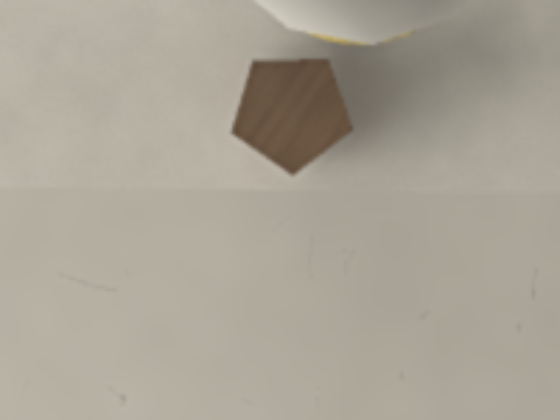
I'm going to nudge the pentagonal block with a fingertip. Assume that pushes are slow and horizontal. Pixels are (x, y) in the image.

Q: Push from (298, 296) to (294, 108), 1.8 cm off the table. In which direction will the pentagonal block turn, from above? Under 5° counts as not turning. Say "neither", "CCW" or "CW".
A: neither
